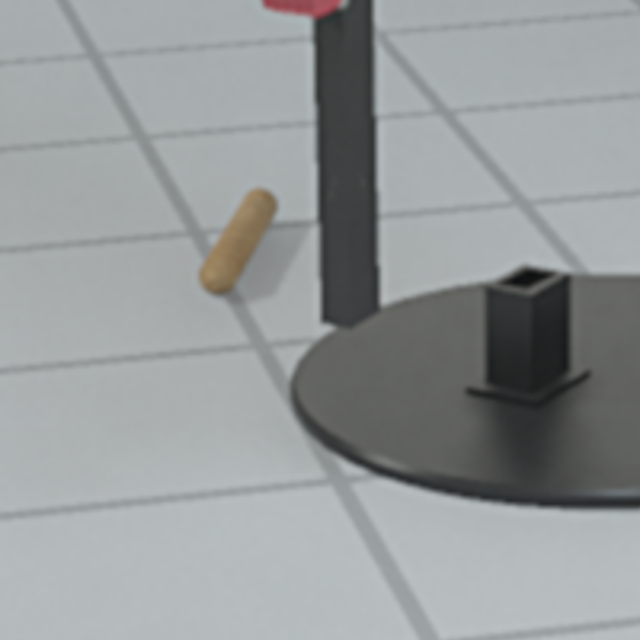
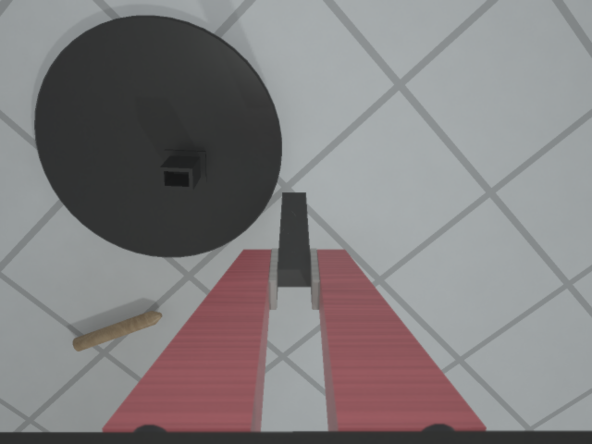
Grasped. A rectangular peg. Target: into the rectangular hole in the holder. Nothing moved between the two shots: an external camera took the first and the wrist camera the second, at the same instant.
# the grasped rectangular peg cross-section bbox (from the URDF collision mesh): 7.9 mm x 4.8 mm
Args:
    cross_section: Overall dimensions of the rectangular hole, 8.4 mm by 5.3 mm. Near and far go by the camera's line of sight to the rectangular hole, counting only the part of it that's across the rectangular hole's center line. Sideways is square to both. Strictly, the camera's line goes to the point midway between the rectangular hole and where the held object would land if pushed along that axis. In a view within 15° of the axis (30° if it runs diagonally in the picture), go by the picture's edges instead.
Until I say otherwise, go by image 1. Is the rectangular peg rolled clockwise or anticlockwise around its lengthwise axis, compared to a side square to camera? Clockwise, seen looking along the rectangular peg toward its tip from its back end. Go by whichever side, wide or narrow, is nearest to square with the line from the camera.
clockwise

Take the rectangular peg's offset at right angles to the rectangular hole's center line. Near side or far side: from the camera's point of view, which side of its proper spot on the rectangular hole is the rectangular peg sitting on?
Near side

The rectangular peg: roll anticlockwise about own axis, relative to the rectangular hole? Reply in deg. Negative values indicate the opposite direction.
3

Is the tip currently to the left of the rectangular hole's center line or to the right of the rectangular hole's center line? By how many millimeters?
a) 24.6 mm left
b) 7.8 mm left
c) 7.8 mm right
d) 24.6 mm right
a

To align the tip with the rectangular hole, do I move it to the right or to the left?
right

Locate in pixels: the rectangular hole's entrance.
(527, 278)

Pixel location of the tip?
(350, 317)

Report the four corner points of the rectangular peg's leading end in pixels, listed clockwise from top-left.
(320, 323), (350, 306), (381, 311), (350, 329)

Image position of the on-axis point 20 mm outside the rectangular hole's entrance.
(526, 145)

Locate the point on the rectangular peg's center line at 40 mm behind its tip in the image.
(343, 30)

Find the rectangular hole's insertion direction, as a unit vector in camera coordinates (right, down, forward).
[0.01, 0.95, 0.32]

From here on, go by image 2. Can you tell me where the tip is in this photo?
(294, 199)

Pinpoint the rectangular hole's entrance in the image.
(176, 179)

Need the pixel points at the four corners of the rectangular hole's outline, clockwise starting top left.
(163, 171), (188, 172), (189, 186), (164, 185)

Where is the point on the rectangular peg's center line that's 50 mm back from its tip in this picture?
(294, 269)

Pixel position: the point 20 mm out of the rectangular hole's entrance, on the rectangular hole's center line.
(162, 198)

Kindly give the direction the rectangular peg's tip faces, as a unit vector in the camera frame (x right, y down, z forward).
[0.00, -0.38, 0.92]

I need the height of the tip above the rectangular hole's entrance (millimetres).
6.1 mm

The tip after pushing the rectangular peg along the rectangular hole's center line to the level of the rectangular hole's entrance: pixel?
(294, 193)

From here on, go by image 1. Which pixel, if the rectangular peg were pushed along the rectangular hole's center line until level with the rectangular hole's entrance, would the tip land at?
(351, 359)
